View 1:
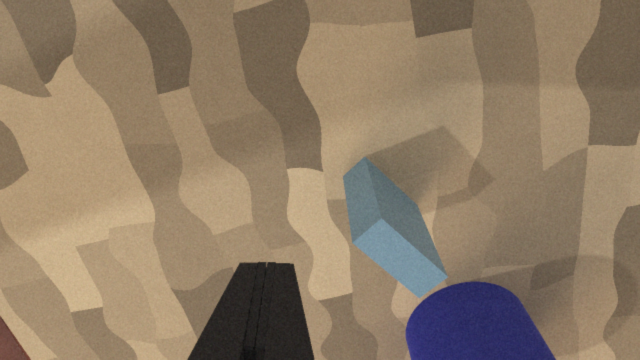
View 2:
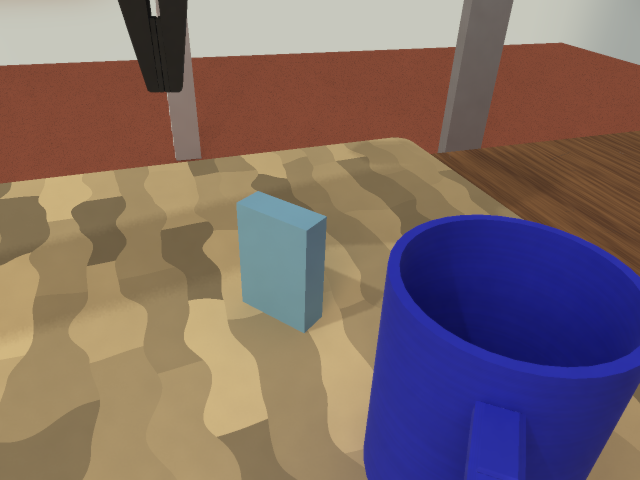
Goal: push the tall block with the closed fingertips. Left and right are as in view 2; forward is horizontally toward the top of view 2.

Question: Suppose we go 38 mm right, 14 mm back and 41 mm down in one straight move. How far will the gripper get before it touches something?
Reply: All the way
